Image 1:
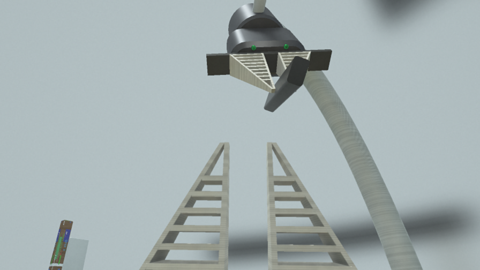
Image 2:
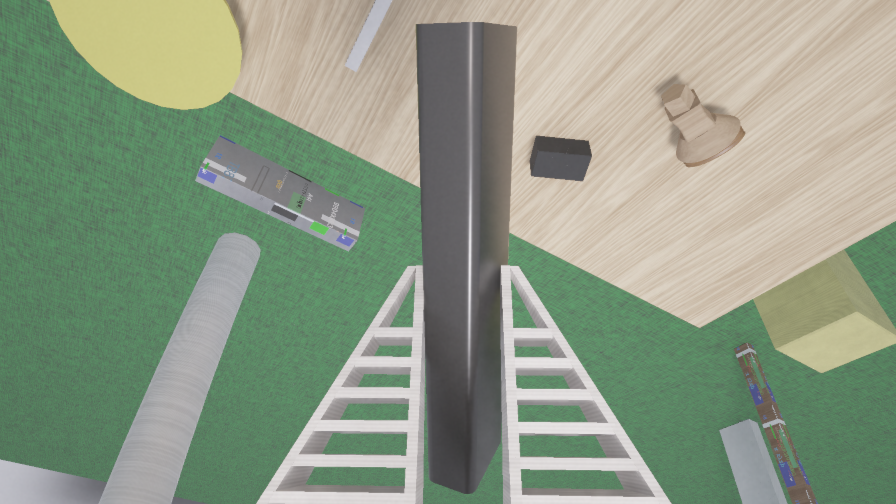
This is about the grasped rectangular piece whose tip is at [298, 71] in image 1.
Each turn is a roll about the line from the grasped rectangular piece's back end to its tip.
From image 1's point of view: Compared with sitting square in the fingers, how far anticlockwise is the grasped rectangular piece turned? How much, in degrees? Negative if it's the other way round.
-23
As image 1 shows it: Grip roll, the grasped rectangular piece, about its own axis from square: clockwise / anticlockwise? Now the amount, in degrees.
23° clockwise
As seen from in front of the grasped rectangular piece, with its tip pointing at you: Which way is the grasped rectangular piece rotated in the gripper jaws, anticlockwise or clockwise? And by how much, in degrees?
23° clockwise
